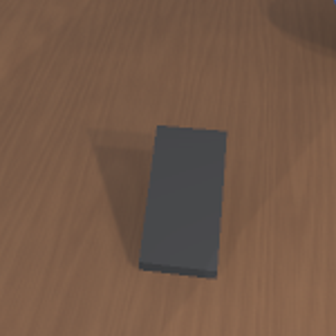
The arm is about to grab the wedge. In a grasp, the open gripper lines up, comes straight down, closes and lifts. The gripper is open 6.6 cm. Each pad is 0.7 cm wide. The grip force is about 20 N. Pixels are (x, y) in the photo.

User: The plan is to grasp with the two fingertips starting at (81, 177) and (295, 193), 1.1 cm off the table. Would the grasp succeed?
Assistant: Yes
